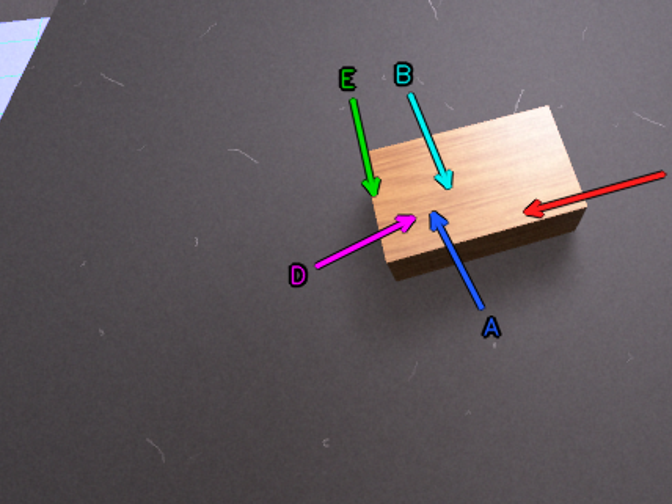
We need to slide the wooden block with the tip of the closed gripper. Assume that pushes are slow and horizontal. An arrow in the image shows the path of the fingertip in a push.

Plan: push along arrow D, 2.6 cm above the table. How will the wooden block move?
It slides along with almost no turn.

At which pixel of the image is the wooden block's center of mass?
(472, 193)
